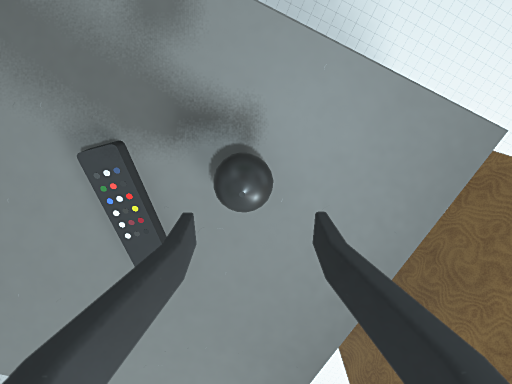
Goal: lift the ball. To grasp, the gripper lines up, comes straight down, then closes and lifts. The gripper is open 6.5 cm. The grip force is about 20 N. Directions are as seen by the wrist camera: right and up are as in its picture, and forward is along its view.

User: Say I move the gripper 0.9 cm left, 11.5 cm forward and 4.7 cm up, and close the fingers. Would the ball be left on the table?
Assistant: Yes.

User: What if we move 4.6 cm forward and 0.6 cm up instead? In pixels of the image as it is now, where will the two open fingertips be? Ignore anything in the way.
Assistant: [209, 211] and [300, 211]

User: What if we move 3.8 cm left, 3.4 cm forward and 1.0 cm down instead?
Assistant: [150, 236] and [247, 236]
